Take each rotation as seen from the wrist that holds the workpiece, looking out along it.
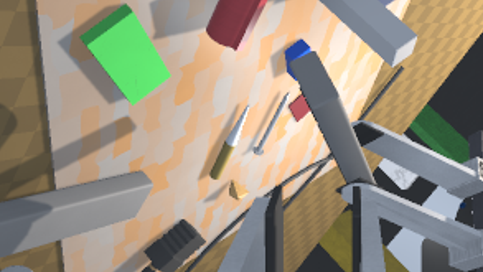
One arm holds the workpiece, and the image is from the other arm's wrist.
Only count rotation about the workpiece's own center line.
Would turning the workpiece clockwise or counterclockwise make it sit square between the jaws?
counterclockwise

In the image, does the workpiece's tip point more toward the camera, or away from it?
toward
